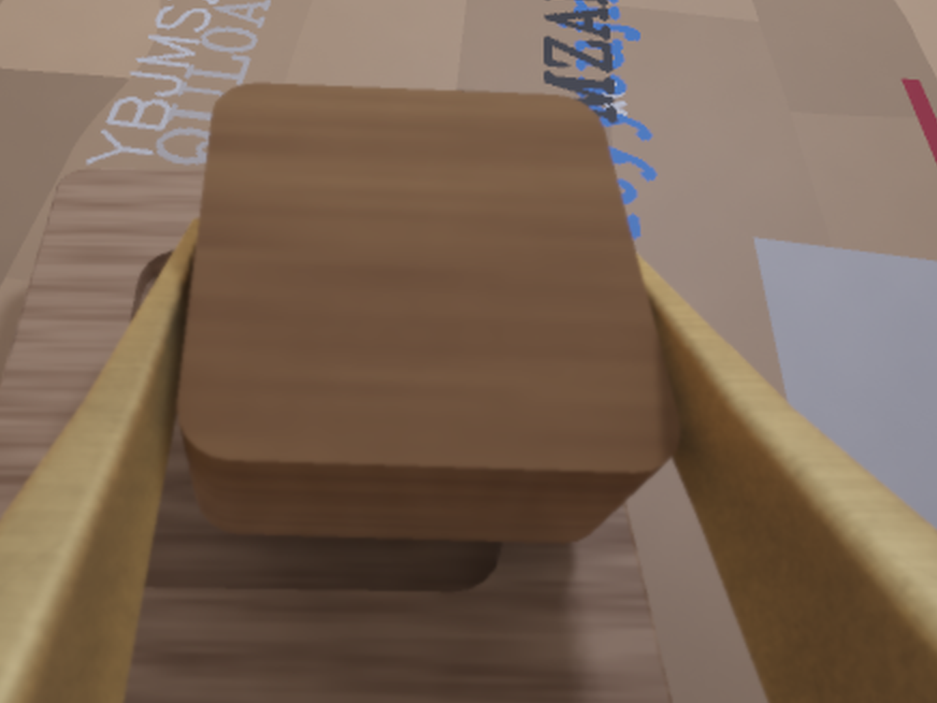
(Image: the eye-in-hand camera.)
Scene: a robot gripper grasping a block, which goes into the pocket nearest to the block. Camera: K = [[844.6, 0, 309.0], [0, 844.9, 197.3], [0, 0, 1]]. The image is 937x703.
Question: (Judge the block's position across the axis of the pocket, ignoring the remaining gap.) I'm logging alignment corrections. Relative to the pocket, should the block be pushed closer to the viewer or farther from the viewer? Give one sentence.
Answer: It should be pushed closer to the viewer.

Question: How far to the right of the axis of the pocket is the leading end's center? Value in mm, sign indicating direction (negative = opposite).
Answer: 15.2

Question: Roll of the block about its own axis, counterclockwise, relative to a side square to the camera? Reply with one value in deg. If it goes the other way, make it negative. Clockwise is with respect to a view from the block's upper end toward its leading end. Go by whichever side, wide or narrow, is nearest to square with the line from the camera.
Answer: 15

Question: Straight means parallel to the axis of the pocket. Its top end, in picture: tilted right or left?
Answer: right

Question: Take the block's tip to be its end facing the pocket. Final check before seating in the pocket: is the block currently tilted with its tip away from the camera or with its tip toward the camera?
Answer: It is tilted with its tip 4° away from the camera.
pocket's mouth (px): (299, 395)
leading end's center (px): (392, 347)
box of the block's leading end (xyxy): [190, 195, 611, 544]
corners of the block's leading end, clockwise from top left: (223, 195), (547, 206), (611, 544), (190, 532)
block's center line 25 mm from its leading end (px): (413, 265)
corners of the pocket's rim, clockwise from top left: (143, 248), (464, 251), (508, 592), (81, 586)
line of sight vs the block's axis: 28°
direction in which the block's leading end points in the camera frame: [-0.04, 0.60, 0.80]

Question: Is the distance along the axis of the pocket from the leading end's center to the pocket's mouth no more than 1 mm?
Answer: no
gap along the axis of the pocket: 10.8 mm
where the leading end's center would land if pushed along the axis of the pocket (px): (388, 380)
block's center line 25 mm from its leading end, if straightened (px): (404, 254)
